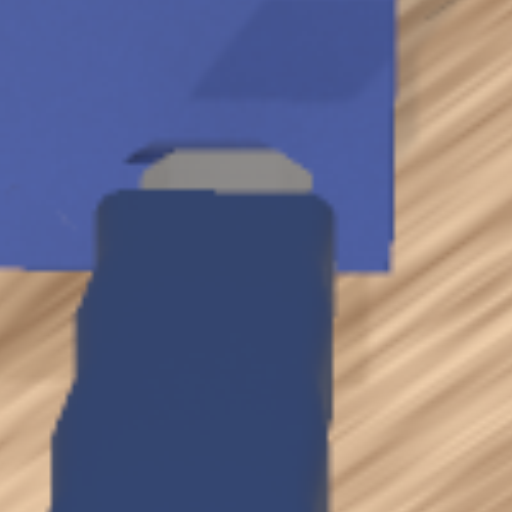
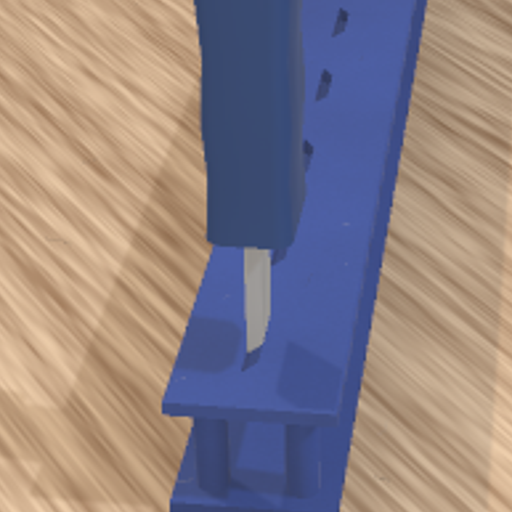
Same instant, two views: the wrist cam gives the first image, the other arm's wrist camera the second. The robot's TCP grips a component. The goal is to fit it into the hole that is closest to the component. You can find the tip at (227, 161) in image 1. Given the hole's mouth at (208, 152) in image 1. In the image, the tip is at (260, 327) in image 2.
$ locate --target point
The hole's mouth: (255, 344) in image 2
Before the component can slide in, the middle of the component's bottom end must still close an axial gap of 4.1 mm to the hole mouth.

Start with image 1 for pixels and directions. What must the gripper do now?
Move the component 1.5 mm to the left and 1.3 mm further from the camera. Then slide it straight in.
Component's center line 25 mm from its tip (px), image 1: (211, 306)
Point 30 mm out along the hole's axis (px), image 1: (187, 326)
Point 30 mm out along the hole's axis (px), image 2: (249, 154)
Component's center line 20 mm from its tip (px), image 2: (257, 201)
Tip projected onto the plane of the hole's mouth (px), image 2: (261, 351)
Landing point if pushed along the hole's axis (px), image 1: (229, 140)
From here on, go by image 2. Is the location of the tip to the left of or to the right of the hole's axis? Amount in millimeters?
0.8 mm right
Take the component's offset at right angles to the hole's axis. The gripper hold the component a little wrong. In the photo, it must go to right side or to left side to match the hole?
Left side
